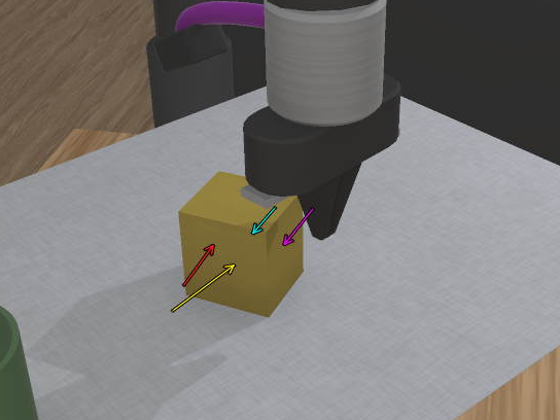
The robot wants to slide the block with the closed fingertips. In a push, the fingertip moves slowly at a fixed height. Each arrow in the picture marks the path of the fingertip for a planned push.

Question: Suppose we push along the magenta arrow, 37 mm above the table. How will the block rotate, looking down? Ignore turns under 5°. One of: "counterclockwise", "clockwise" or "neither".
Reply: clockwise
